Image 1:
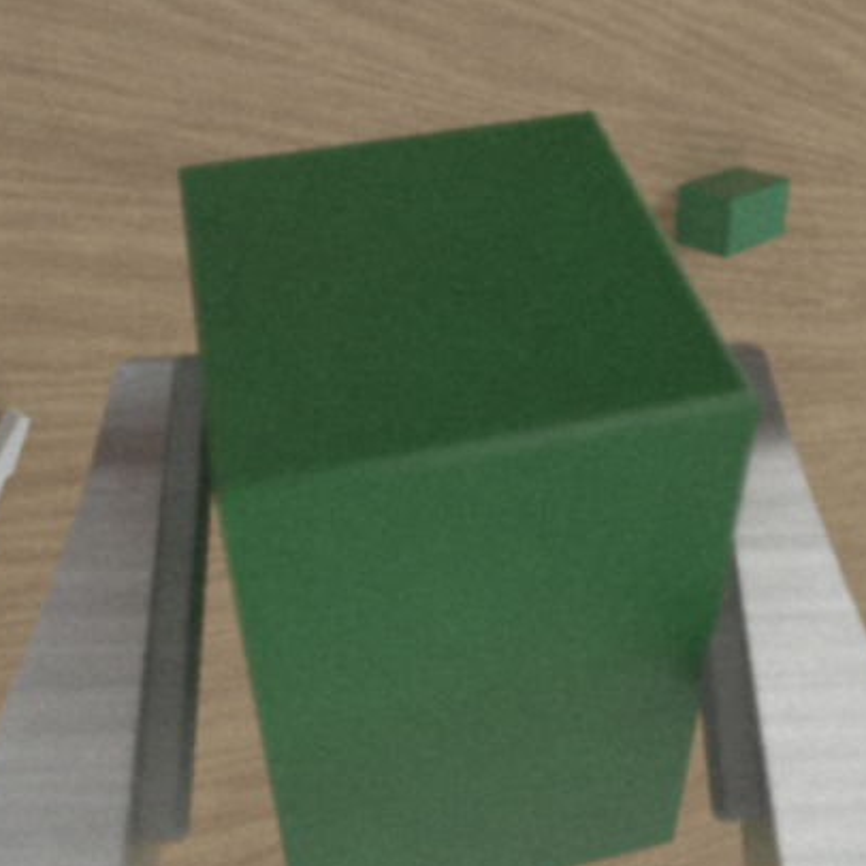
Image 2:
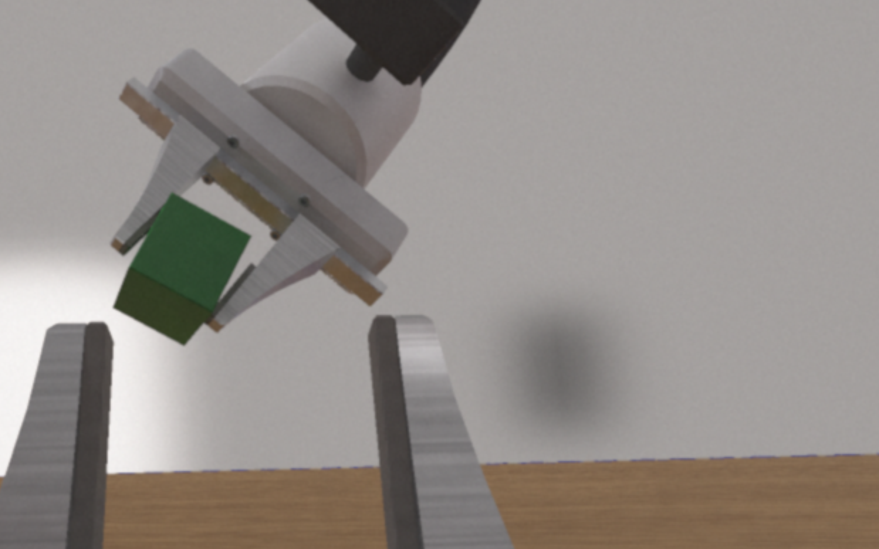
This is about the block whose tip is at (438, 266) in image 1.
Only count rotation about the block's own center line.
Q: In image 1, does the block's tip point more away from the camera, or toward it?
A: toward
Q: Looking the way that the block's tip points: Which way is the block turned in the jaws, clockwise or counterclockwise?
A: clockwise
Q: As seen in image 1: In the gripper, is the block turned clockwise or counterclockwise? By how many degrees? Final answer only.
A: counterclockwise, 11.9°
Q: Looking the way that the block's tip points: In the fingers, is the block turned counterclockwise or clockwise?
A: clockwise
